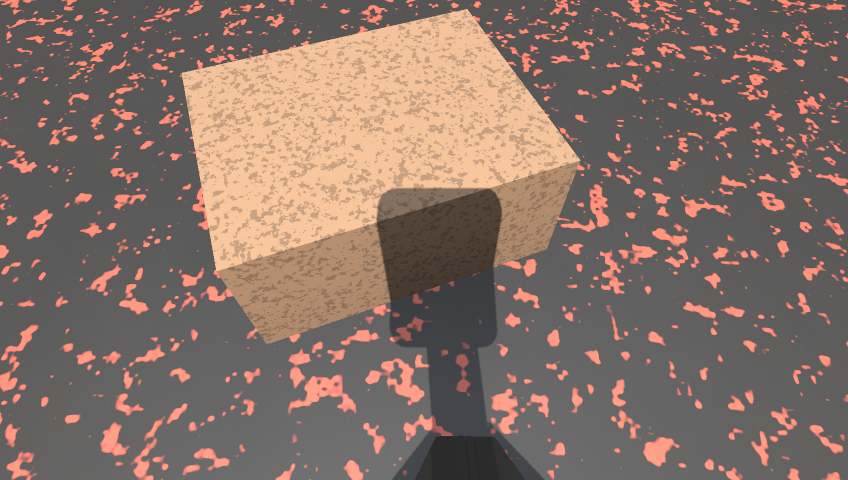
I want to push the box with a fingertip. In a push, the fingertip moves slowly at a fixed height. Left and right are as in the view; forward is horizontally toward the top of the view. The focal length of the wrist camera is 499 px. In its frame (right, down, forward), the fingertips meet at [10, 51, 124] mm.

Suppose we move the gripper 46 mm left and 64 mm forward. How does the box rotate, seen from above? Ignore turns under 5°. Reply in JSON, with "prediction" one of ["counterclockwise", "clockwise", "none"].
{"prediction": "clockwise"}

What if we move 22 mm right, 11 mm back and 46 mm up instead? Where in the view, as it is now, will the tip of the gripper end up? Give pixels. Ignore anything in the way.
[625, 452]
